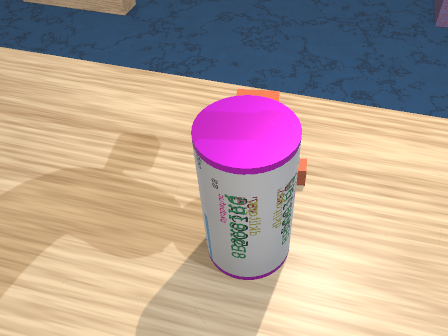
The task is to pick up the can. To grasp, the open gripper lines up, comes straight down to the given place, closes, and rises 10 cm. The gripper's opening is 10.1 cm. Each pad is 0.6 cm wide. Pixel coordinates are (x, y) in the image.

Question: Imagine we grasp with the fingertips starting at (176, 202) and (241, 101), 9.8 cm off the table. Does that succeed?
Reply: No.
